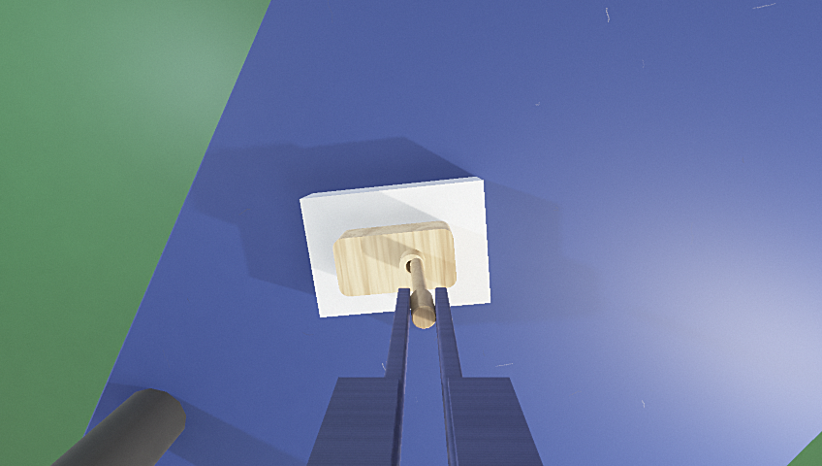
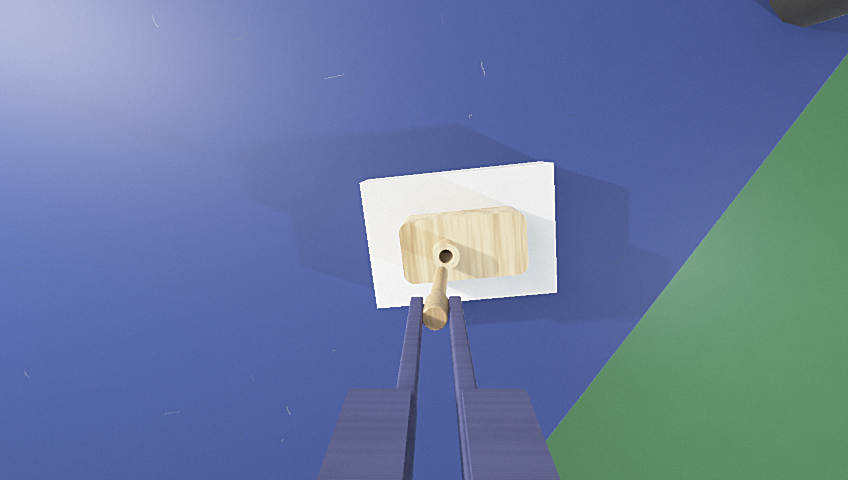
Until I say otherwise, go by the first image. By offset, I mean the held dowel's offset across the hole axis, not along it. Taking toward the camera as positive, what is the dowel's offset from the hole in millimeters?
5.8 mm

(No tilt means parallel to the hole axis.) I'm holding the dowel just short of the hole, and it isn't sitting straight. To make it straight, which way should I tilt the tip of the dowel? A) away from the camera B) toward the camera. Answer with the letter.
A

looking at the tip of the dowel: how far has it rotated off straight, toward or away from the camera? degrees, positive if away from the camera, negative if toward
-2°

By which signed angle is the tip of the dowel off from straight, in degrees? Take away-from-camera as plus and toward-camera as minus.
-2°

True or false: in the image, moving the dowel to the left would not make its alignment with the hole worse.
True

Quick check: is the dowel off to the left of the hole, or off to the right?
It's off to the right.

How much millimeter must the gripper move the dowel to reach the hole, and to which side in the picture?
2.4 mm to the left

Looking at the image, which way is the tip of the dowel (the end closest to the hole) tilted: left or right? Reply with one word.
left

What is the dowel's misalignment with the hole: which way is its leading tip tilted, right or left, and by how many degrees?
Left, 4 degrees

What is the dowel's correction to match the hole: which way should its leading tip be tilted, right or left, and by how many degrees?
Right, 4 degrees
